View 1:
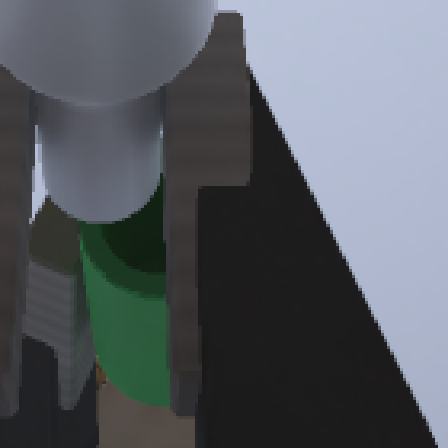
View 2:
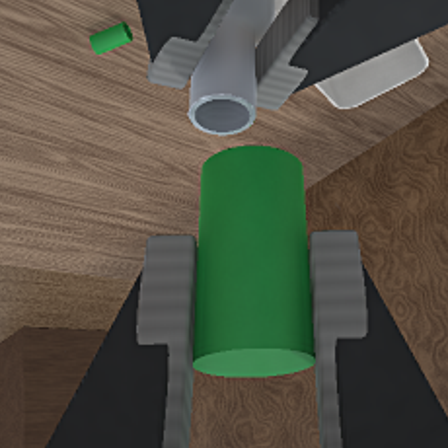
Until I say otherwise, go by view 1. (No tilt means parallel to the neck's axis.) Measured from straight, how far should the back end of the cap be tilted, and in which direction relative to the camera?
4.3°, toward the camera
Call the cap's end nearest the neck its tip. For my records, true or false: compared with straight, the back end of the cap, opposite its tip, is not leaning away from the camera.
False
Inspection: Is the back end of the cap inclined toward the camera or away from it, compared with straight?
The back end is inclined 4.3° away from the camera.
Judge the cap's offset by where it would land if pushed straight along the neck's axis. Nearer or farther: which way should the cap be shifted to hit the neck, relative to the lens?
Nearer
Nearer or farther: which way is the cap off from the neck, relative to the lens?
Farther
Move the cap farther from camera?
No
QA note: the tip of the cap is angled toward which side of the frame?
Left
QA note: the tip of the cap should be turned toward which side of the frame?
Right
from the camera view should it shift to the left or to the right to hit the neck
to the left
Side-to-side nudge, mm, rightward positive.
-6 mm
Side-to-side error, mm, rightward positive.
6 mm
